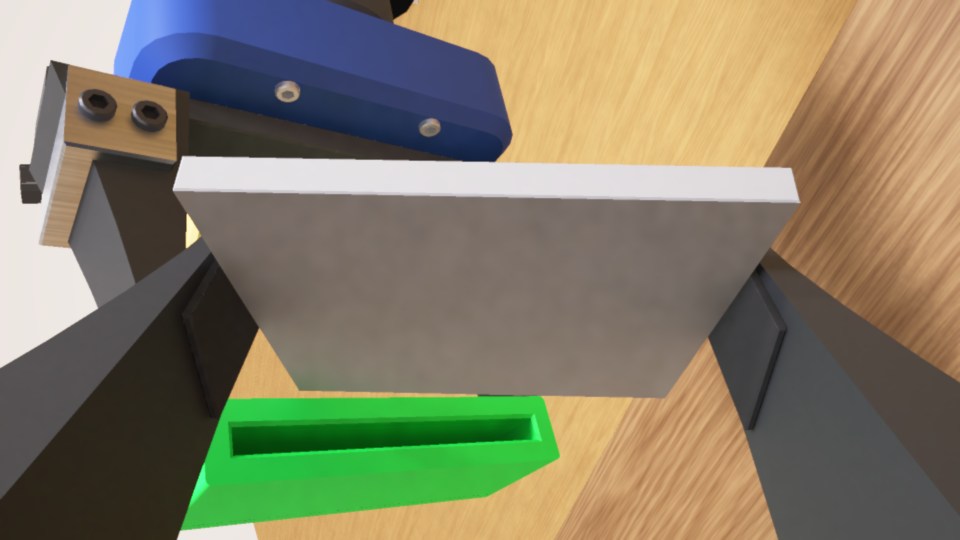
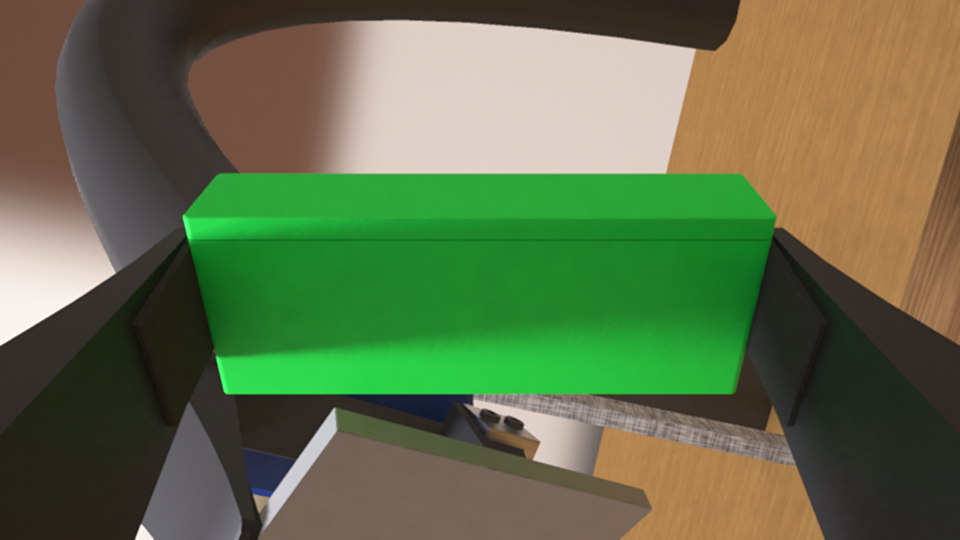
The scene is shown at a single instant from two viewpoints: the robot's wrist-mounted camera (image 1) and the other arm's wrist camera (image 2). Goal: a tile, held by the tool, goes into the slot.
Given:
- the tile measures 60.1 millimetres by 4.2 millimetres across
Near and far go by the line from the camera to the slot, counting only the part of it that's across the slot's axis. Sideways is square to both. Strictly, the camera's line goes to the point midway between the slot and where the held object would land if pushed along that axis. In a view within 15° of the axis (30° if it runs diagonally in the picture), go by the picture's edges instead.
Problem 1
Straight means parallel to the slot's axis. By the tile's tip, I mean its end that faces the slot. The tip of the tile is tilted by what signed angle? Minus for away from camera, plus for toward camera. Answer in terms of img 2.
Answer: -2°

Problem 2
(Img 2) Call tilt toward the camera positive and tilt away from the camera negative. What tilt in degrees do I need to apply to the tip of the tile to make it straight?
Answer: +2°

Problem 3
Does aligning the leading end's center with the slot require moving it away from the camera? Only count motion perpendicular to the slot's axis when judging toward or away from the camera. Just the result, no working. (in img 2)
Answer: yes

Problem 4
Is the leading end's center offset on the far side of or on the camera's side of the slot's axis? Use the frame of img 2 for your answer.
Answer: camera's side

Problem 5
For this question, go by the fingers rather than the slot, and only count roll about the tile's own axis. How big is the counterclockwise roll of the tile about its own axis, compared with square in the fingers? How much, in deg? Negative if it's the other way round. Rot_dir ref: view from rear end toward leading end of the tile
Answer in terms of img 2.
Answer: 0

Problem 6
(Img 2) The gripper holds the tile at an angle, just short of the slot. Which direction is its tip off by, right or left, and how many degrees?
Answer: Right, 33 degrees

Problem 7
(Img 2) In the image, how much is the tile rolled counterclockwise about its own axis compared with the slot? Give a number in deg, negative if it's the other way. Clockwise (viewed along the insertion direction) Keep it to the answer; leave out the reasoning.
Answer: -15

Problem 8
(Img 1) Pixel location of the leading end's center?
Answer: (482, 382)

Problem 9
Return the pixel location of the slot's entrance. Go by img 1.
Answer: (405, 432)

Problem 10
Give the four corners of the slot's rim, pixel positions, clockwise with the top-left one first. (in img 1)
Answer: (232, 425), (532, 416), (538, 438), (234, 454)

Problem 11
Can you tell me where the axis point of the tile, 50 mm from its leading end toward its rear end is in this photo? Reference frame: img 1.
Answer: (485, 212)

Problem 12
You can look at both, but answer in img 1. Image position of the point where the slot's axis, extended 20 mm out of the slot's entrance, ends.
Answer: (464, 388)

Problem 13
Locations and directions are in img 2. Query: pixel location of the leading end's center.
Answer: (513, 463)

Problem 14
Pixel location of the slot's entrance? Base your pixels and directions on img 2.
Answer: (479, 363)

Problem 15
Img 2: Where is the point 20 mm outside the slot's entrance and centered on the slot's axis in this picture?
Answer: (479, 464)

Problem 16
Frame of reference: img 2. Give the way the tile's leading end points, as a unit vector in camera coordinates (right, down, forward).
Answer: [0.55, -0.73, -0.41]

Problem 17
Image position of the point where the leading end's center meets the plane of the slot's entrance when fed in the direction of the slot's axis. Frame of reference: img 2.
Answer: (516, 370)

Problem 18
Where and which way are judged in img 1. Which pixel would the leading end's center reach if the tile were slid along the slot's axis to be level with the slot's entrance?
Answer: (428, 422)

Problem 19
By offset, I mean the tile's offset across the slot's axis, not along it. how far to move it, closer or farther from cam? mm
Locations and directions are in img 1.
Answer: closer, 5.3 mm

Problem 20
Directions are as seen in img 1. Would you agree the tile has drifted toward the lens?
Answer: No
